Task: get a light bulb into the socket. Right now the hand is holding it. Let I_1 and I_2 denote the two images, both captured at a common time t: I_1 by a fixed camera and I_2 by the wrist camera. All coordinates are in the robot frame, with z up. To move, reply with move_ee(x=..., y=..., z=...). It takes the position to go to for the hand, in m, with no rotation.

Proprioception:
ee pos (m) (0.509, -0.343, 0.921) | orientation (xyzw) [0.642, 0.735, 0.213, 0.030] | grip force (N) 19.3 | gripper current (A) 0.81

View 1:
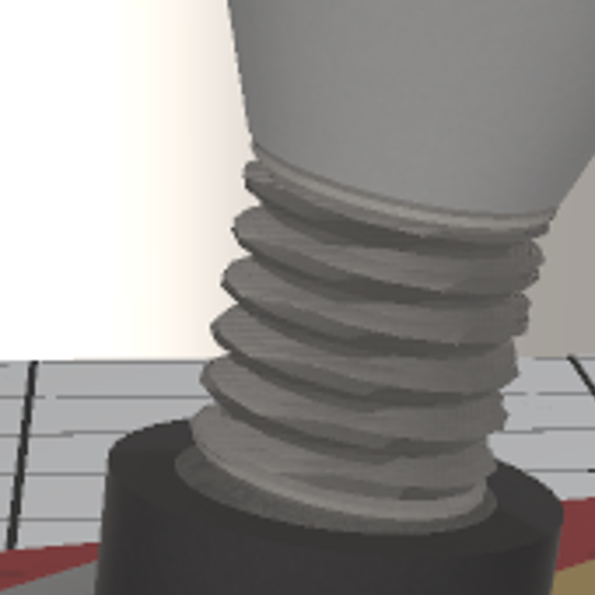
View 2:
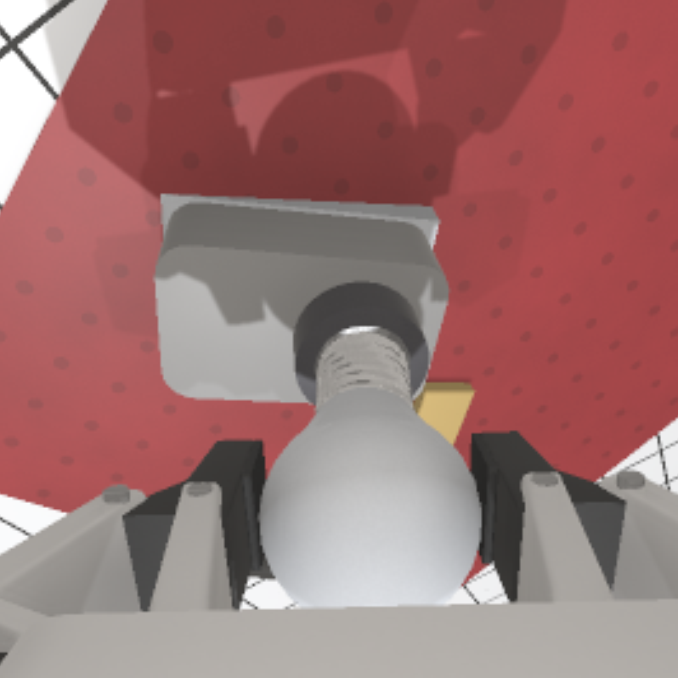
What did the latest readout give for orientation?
[0.642, 0.735, 0.213, 0.030]
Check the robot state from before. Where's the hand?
(0.509, -0.343, 0.921)
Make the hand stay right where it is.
move_ee(x=0.509, y=-0.343, z=0.921)
